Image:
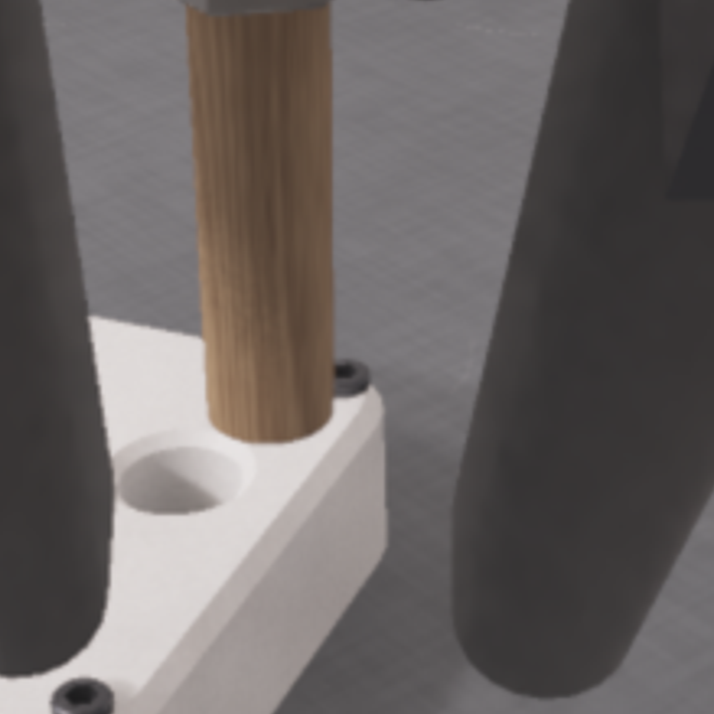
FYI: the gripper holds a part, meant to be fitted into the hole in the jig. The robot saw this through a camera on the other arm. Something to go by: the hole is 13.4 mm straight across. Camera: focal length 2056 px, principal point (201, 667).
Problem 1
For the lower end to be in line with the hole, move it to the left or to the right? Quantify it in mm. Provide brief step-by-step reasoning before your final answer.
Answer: Lower end at (270, 410), hole at (179, 470)
Gap along the axis ≈ 15.6 mm
Pushed straight in, it lands at (279, 541)
Its miss has a component of 93.2 px to the right
Scale that way ≈ 9.68 px/mm
Offset = 93.2 / 9.68 = 9.6 mm
Answer: Left, 9.6 mm

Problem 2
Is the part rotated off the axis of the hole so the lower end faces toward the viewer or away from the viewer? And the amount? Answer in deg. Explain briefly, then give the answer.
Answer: If it were straight, the part would be seen about 57° from end-on
It's seen about 58° from end-on
Its back end leans 58 - 57 = 1° away from the viewer, so its lower end points toward the viewer
Answer: Toward, 1°

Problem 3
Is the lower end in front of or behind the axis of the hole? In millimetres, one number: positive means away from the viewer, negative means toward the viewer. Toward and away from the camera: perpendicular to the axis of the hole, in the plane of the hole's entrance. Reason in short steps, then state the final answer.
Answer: Lower end at (270, 410), hole at (179, 470)
Gap along the axis ≈ 15.6 mm
Pushed straight in, it lands at (279, 541)
Its miss has a component of 79.0 px toward the viewer
Scale that way ≈ 5.58 px/mm
Offset = 79.0 / 5.58 = 14.2 mm
Answer: -14.2

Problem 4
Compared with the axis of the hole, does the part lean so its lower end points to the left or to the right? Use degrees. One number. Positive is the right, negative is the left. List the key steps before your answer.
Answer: Lower end at (270, 410)
30 mm back along its center line: (261, 114)
If it were straight, that would be at (251, 116)
The difference has a component of 10.6 px to the right
At about 11.56 px/mm, that's 10.6 / 11.56 = 0.9 mm
Its back end leans asin(0.9 / 30) = 2° that way, so its lower end points to the left
Answer: -2

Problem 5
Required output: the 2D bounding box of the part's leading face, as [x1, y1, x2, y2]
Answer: [206, 377, 334, 445]

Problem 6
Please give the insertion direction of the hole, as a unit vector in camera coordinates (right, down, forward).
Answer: [0.08, 0.77, 0.64]

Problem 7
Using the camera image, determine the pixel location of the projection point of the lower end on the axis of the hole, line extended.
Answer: (166, 343)
